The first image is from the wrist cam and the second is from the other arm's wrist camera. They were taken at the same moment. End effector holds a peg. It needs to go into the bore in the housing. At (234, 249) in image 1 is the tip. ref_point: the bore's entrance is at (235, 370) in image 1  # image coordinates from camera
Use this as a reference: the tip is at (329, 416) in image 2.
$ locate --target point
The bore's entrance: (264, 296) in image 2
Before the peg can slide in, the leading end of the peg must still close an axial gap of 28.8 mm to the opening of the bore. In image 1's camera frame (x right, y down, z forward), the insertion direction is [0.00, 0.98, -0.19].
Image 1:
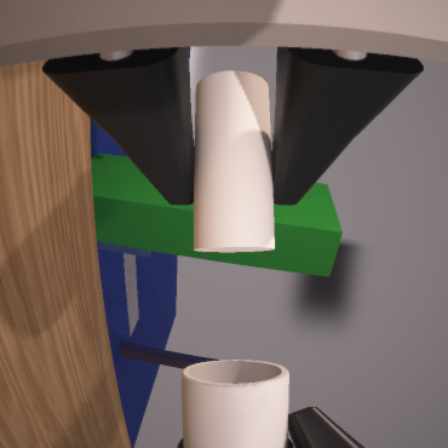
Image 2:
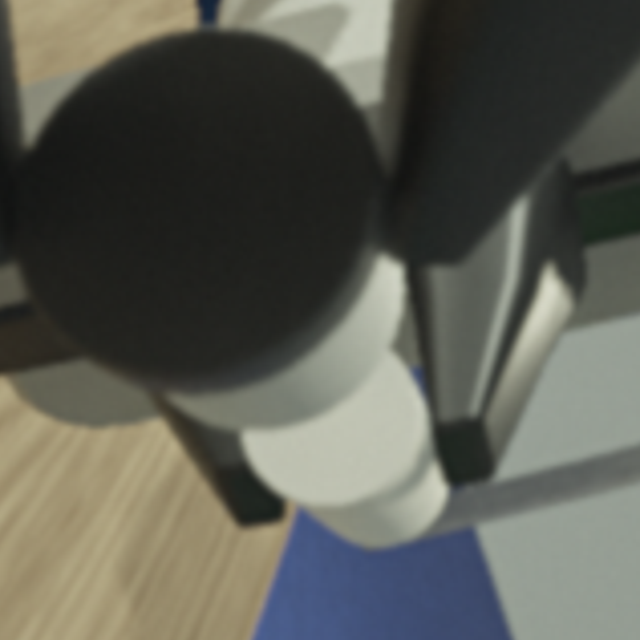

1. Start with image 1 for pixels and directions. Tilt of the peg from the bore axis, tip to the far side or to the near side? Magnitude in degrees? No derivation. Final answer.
1° to the far side
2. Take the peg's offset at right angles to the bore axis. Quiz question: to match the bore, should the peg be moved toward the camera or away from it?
Toward it
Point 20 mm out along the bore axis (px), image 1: (234, 286)
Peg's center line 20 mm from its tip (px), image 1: (233, 170)
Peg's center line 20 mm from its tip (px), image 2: (355, 448)
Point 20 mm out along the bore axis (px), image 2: (308, 355)
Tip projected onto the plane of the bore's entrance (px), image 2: (270, 345)
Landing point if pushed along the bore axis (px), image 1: (234, 366)
